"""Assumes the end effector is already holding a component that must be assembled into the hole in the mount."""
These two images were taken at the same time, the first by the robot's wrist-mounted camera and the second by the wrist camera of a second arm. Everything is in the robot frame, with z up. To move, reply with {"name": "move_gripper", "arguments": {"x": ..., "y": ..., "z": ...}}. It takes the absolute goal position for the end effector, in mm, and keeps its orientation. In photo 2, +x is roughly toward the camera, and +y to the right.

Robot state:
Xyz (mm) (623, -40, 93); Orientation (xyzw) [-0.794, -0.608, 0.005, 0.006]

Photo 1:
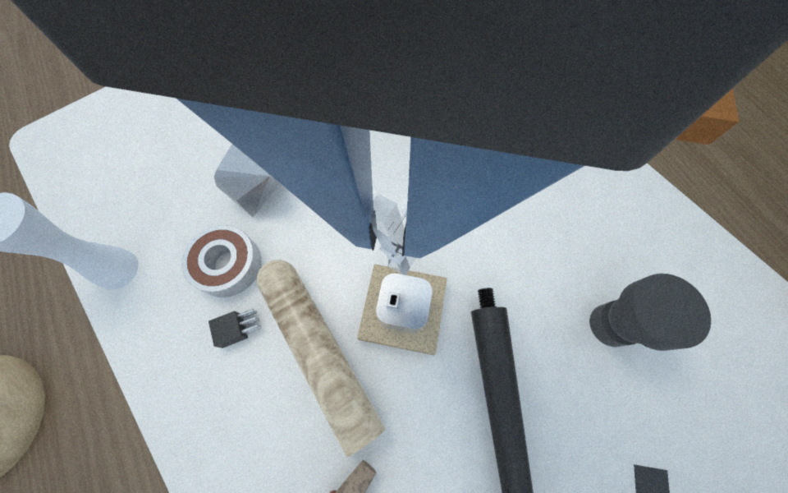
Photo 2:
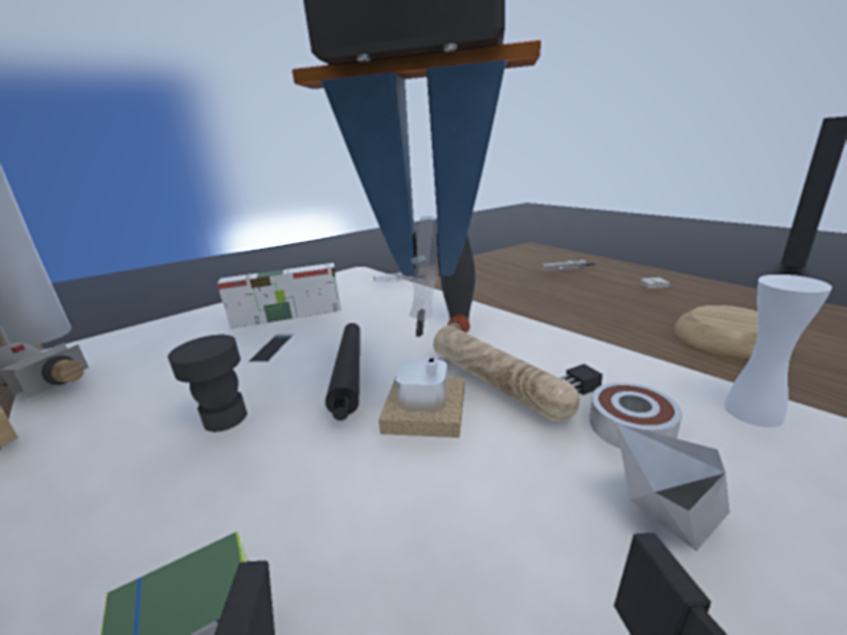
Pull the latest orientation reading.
[-0.794, -0.608, 0.005, 0.006]
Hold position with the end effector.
{"name": "move_gripper", "arguments": {"x": 623, "y": -40, "z": 93}}
